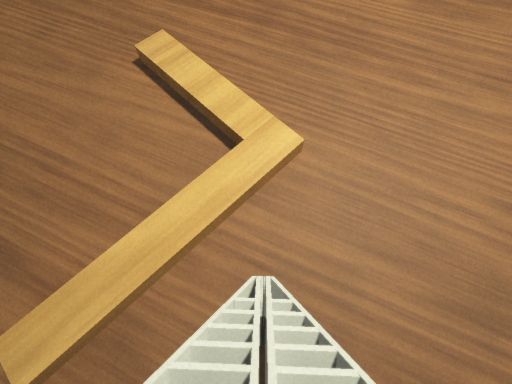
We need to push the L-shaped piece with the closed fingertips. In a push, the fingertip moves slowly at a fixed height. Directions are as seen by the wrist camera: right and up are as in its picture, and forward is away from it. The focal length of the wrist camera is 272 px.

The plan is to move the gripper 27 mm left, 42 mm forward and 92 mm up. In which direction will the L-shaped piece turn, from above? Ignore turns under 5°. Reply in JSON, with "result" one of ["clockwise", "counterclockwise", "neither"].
{"result": "counterclockwise"}

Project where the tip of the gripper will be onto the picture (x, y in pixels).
(216, 111)

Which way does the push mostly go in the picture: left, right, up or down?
up

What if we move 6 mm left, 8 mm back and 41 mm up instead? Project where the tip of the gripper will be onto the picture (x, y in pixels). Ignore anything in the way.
(248, 196)
